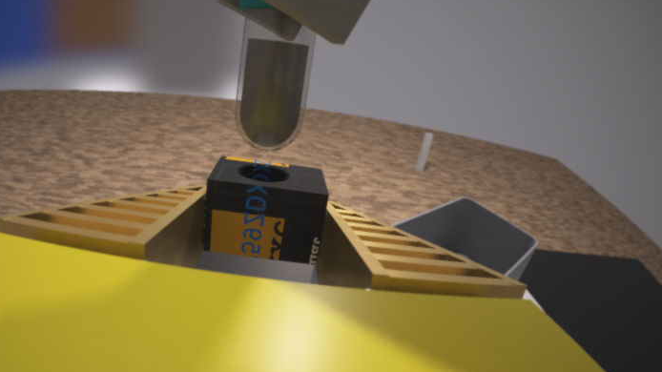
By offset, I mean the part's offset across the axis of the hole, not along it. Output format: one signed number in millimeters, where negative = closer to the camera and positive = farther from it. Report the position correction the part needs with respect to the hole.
33.5
